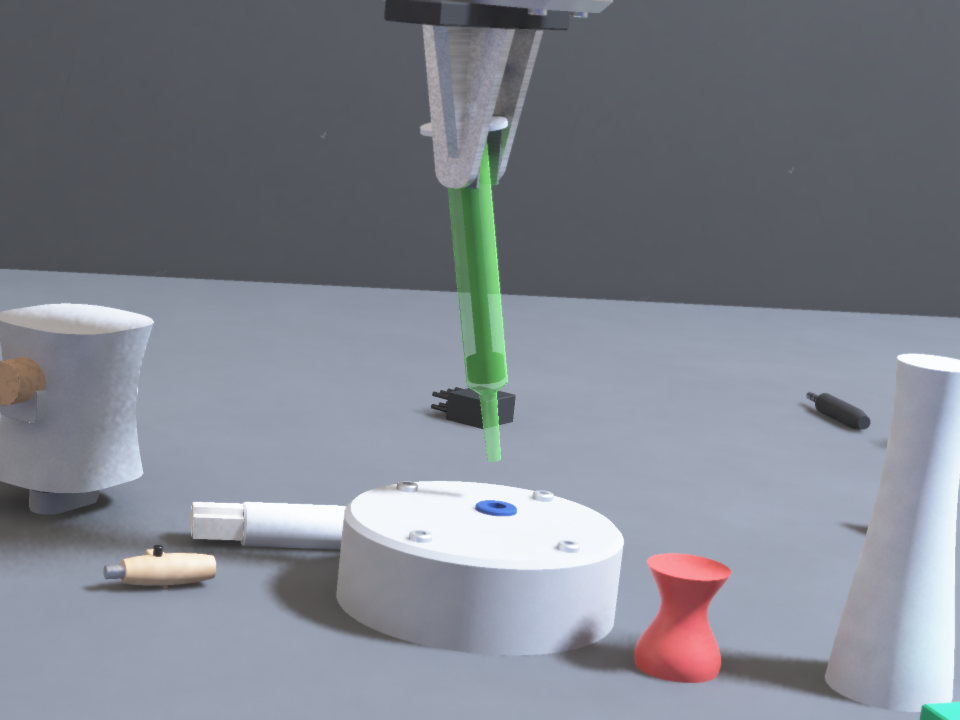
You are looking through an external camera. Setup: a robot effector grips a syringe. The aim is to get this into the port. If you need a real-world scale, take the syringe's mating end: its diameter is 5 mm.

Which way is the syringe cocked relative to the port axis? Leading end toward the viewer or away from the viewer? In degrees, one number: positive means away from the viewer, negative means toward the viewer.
8

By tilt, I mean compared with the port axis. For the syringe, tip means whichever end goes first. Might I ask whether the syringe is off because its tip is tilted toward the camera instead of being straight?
No

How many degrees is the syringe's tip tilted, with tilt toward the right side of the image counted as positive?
11°

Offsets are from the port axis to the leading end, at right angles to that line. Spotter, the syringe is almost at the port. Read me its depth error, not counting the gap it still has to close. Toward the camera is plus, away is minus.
-10.8 mm

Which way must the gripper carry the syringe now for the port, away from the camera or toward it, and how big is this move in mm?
Toward the camera, 10.8 mm.
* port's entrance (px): [496, 505]
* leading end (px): [494, 459]
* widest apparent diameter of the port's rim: 20 px
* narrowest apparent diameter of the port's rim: 5 px
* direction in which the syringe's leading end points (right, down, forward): [0.09, 0.94, 0.32]
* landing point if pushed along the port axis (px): [490, 494]
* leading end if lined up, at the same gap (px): [500, 469]
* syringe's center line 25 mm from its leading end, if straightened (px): [503, 374]
